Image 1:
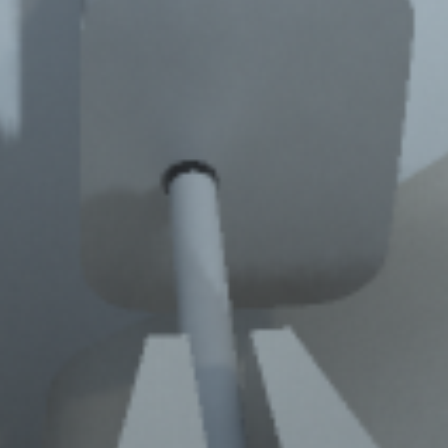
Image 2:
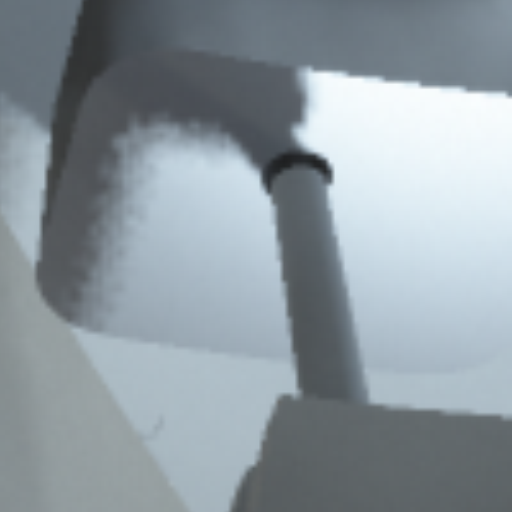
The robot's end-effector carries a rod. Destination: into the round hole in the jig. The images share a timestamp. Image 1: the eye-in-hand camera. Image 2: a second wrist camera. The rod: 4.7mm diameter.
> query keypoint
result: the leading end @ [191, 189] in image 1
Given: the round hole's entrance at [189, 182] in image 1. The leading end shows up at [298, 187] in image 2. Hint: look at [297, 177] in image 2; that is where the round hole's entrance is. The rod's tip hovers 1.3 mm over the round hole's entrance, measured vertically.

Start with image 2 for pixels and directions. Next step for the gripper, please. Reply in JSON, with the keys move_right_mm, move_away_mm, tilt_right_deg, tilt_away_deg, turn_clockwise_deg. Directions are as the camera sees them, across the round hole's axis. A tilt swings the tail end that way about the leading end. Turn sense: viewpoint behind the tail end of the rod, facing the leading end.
{"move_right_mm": 0.0, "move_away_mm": -0.2, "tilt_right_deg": 0, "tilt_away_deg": 0, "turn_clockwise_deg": 0}
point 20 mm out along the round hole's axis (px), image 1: [200, 305]
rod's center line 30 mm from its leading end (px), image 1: [211, 388]
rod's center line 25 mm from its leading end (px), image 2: [331, 382]
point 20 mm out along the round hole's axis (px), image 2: [322, 324]
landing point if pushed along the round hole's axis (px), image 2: [297, 179]
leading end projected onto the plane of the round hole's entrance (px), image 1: [191, 182]
